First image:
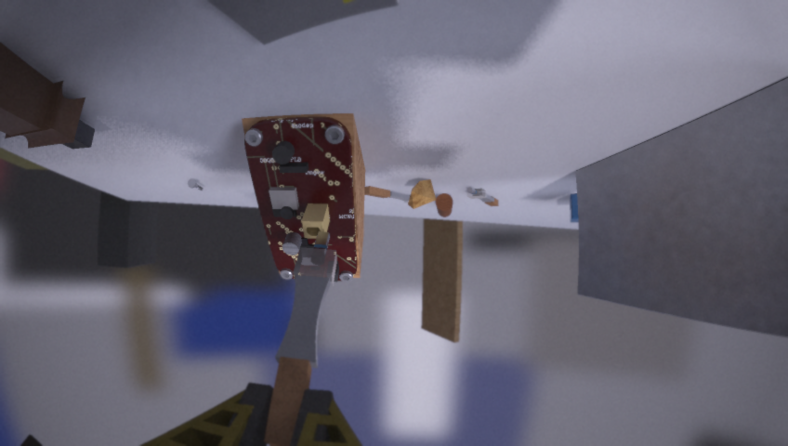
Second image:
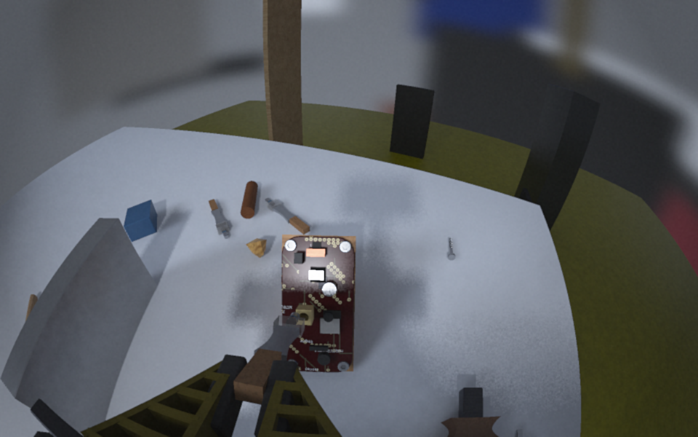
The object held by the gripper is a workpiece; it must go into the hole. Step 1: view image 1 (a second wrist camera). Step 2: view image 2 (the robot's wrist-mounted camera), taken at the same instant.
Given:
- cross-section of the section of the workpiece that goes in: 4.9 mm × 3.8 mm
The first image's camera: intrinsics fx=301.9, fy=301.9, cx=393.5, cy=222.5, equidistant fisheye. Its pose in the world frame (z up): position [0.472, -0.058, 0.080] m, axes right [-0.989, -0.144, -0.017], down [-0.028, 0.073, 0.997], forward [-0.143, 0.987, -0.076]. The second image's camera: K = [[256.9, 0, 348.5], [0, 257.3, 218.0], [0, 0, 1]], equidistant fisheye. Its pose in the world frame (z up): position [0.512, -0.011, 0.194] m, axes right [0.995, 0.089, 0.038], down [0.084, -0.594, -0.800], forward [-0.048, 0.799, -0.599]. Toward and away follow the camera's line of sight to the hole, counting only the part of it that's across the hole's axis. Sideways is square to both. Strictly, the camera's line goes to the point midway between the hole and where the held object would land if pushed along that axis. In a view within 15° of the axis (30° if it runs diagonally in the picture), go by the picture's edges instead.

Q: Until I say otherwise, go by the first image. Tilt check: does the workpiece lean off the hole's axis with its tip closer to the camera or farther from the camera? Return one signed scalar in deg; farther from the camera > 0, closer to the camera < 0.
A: 0

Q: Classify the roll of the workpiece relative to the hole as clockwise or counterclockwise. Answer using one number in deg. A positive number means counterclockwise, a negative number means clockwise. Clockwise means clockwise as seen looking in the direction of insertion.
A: -3

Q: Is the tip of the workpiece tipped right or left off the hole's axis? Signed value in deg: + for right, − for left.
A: 0
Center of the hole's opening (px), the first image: [313, 230]
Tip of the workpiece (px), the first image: [323, 234]
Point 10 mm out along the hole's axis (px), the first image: [308, 248]
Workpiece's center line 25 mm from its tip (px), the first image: [312, 284]
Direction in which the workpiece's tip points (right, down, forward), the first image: [-0.02, -0.62, 0.79]
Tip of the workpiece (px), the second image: [295, 316]
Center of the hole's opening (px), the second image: [303, 317]
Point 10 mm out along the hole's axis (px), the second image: [300, 323]
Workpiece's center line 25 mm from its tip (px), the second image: [286, 331]
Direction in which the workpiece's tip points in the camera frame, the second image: [-0.04, 0.10, 0.99]
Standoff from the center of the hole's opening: 1.0 mm
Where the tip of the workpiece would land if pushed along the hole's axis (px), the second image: [295, 315]
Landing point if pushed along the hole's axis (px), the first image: [324, 232]
